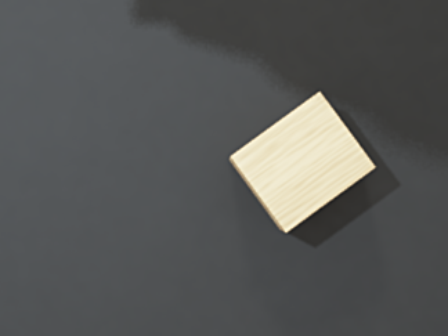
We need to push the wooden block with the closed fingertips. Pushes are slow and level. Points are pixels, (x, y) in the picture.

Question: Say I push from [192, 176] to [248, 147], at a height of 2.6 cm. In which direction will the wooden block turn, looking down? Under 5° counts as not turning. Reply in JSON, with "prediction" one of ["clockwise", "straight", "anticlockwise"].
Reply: {"prediction": "clockwise"}

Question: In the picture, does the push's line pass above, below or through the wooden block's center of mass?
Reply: Above it

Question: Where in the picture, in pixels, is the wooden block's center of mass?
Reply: [299, 163]

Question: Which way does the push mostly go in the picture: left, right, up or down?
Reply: right
